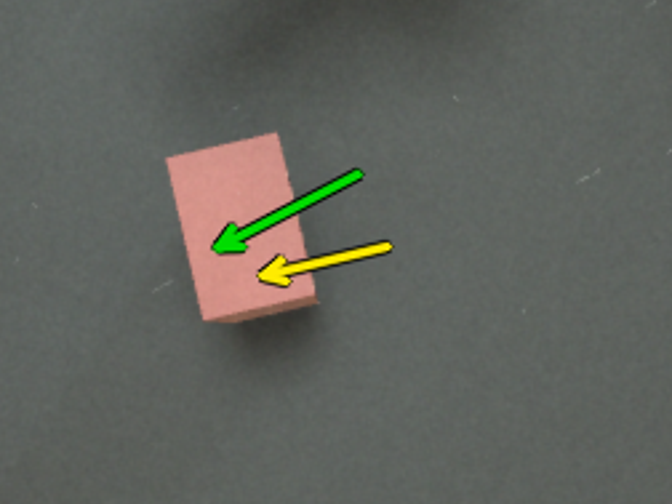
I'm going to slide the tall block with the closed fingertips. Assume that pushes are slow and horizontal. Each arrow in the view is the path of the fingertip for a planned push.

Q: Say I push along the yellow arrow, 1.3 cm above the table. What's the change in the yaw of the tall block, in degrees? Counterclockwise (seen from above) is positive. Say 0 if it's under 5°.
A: -31
